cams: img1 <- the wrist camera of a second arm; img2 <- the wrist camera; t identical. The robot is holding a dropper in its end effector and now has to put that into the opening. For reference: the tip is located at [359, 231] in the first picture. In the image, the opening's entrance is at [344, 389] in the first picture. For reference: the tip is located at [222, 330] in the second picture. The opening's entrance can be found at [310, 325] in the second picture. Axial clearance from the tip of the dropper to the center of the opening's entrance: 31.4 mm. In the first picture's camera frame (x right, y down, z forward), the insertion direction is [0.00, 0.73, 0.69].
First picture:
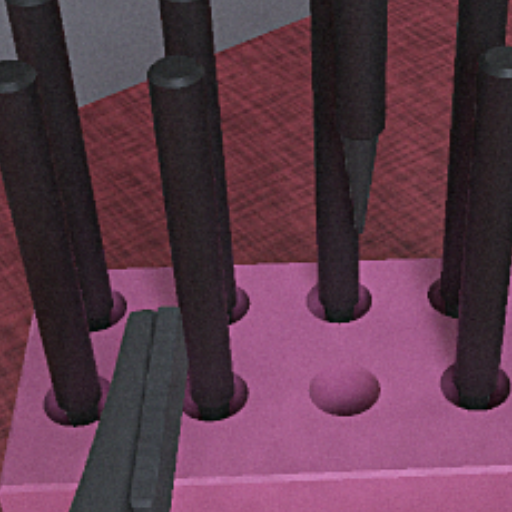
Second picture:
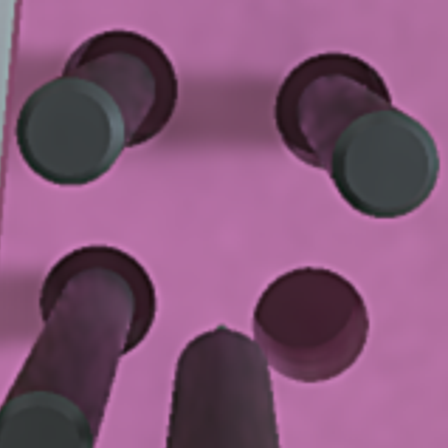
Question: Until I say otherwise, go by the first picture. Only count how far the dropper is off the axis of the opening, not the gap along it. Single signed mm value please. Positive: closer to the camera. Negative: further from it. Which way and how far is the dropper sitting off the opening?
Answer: -11

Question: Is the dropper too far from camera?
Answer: Yes

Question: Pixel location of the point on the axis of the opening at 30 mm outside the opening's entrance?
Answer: [343, 277]

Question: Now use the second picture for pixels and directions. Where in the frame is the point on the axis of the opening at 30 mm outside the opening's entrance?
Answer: [323, 372]

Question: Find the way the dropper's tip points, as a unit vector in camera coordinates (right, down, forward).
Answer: [0.00, -0.10, 1.00]

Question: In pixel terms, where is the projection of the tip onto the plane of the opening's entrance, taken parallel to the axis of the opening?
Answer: [222, 286]

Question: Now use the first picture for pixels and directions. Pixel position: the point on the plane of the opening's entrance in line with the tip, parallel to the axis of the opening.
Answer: [359, 349]

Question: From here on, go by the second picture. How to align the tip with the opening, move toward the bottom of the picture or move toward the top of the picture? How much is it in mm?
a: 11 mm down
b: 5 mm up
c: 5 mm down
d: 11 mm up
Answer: c

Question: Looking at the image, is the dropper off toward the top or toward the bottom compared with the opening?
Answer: It's off toward the top of the image.
